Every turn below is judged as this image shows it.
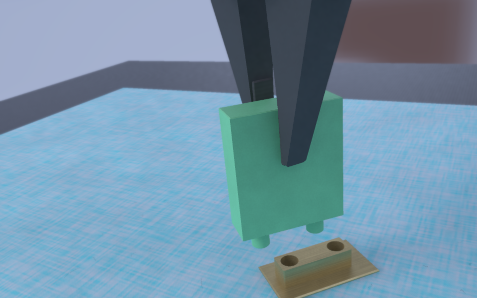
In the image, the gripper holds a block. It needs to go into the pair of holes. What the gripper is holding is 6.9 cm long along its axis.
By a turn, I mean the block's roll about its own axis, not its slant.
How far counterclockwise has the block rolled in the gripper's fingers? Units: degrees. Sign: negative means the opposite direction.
-9
